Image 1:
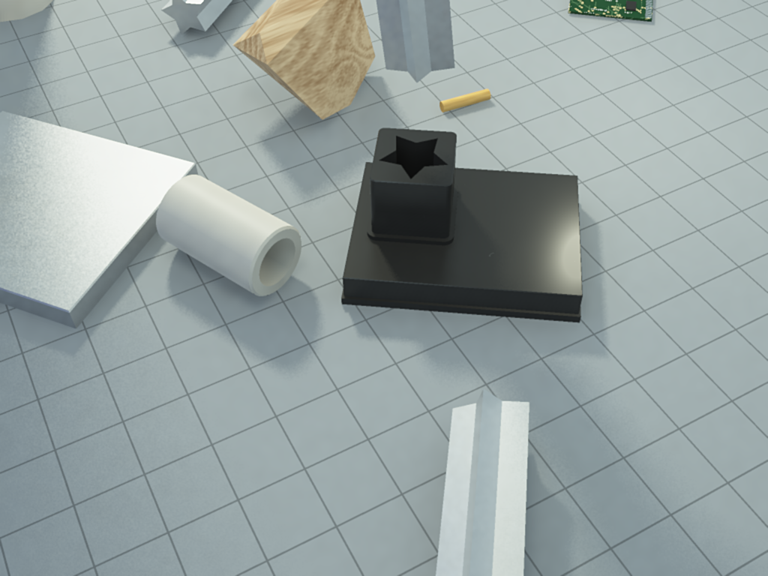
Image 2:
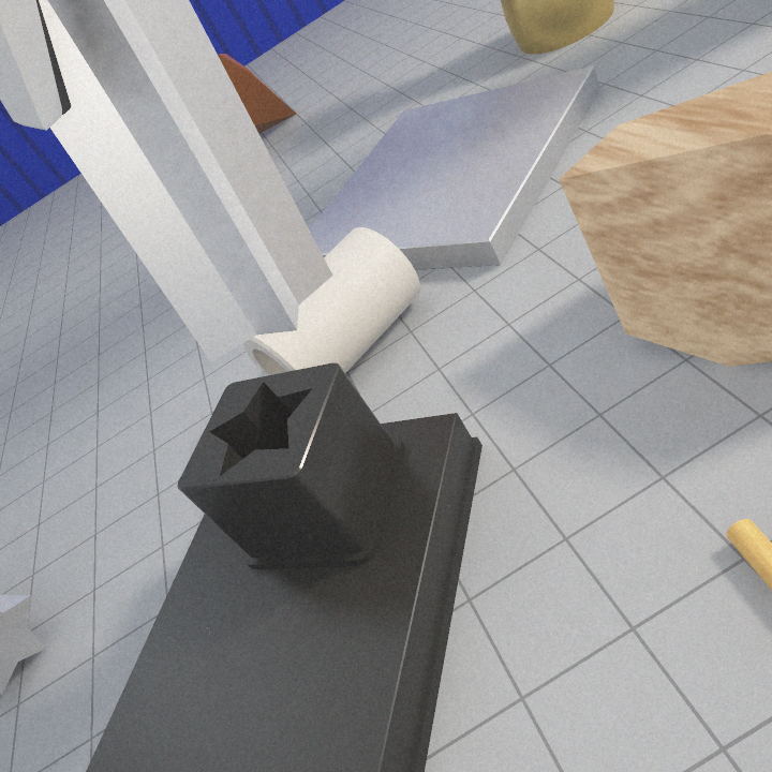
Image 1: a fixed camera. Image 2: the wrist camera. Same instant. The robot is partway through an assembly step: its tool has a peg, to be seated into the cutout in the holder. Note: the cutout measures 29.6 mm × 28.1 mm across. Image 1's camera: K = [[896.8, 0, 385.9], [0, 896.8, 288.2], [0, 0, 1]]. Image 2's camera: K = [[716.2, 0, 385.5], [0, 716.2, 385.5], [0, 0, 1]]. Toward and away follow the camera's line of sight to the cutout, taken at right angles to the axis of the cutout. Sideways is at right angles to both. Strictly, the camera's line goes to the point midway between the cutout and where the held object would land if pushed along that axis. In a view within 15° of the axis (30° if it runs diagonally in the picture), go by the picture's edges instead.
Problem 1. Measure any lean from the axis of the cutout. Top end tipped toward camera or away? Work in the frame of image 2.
away
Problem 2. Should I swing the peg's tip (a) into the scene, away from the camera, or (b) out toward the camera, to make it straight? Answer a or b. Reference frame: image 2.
a
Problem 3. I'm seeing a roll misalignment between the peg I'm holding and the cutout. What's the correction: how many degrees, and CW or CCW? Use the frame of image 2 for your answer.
2° CCW
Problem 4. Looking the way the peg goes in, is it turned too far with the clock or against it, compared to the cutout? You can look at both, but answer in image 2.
With it
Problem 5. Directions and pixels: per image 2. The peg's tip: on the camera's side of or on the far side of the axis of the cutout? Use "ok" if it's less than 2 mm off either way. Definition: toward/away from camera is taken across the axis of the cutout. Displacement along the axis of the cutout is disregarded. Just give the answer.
Camera's side
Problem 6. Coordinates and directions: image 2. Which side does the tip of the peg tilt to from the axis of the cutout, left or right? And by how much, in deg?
Left, 5°
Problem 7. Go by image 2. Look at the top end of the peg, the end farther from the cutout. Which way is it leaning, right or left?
Right
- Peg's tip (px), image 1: x=421, y=62
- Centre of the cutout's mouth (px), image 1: x=414, y=155
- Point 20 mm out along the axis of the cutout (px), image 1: x=414, y=117
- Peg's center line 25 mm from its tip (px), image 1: x=415, y=7
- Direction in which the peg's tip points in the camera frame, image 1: [0.12, 0.69, 0.71]
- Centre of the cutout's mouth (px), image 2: x=258, y=423
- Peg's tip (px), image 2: x=264, y=312
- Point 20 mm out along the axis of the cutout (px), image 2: x=208, y=366
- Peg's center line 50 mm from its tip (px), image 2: x=110, y=58
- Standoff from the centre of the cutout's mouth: 31 mm
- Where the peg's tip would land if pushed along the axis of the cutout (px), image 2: x=339, y=413
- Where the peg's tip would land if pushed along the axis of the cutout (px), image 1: x=420, y=121
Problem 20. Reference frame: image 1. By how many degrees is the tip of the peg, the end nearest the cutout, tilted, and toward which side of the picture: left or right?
6° to the right
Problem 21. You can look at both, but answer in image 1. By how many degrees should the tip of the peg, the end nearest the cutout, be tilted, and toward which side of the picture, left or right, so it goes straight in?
6° to the left
